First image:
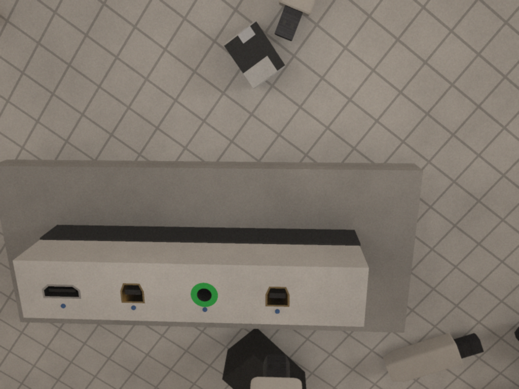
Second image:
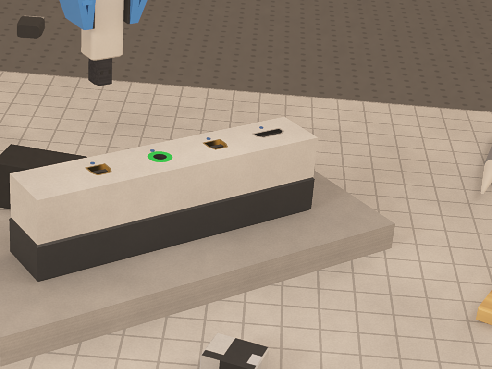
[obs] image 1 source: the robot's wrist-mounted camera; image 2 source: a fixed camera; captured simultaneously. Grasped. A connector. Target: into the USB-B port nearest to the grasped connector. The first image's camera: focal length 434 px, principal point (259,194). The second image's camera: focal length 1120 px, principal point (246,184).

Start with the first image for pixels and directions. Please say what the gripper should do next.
It's lined up and straight, so slide it straight in.
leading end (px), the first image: (276,363)
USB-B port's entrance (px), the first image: (277,296)
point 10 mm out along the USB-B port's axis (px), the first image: (277,310)
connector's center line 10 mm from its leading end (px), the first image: (276,386)
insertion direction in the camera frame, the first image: [0.05, -0.30, 0.95]
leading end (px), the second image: (101,82)
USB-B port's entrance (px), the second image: (99,169)
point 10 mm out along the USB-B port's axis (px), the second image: (100,148)
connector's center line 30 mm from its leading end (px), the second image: (102,10)
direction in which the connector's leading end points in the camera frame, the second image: [-0.07, 0.89, 0.45]
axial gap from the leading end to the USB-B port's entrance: 39.4 mm
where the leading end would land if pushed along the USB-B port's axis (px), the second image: (99,169)
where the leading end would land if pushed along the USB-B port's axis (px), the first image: (277,296)
